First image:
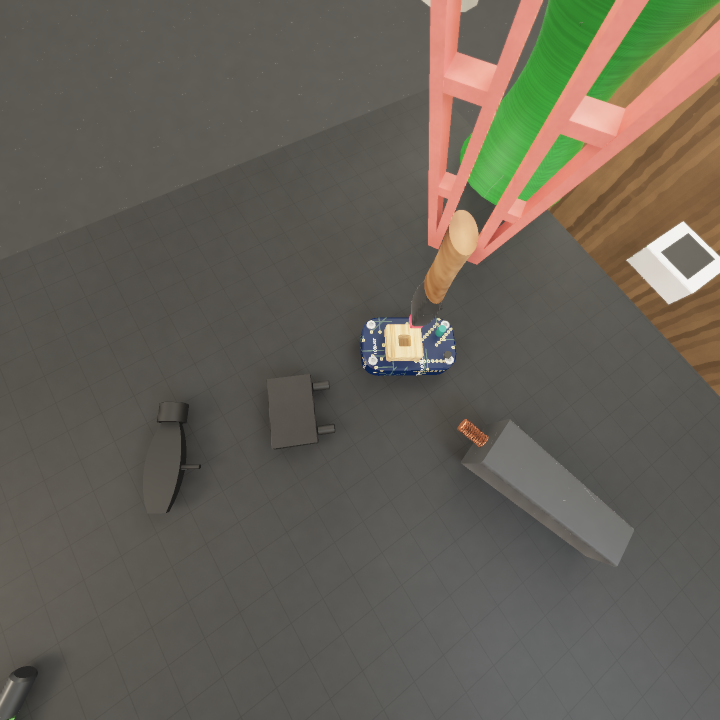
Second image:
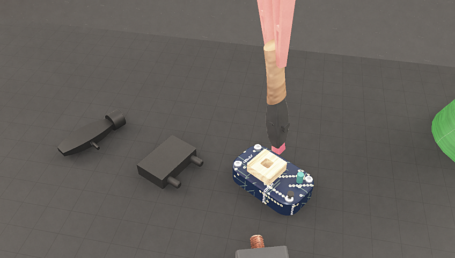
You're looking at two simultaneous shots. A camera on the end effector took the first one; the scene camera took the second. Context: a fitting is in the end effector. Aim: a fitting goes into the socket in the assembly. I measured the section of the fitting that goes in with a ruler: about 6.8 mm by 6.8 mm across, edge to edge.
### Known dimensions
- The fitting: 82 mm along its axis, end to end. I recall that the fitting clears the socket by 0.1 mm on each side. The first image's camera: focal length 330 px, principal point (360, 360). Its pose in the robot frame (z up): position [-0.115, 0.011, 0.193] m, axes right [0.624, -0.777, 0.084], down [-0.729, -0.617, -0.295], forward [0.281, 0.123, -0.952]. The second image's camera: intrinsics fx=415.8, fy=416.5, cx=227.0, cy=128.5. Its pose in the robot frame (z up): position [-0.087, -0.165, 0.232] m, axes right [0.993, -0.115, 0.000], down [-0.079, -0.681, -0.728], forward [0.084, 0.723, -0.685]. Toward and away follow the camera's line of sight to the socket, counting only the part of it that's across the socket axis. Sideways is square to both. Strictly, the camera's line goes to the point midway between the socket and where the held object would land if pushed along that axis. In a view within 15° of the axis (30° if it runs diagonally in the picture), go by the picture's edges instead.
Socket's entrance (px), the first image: (404, 340)
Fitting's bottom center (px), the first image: (415, 322)
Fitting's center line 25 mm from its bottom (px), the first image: (424, 305)
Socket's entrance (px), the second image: (267, 163)
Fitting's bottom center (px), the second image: (278, 149)
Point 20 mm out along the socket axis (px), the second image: (269, 142)
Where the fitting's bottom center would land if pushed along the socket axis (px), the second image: (277, 161)
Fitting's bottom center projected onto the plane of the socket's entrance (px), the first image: (410, 330)

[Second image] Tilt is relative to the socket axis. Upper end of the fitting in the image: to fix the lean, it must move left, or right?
right

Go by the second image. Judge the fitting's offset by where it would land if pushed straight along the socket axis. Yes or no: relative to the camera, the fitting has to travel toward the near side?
Yes

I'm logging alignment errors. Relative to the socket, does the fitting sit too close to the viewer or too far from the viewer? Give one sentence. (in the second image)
It sits too far from the viewer.

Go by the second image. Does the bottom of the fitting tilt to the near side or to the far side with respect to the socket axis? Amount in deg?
1.3° to the far side

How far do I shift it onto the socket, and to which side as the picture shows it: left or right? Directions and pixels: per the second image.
6.6 mm to the left

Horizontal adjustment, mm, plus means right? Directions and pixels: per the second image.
-6.6 mm

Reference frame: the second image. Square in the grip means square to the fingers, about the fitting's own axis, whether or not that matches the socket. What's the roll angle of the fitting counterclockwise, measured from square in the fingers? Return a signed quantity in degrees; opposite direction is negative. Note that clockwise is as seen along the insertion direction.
26.1

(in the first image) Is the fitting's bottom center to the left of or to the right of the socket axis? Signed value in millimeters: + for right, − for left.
0.0
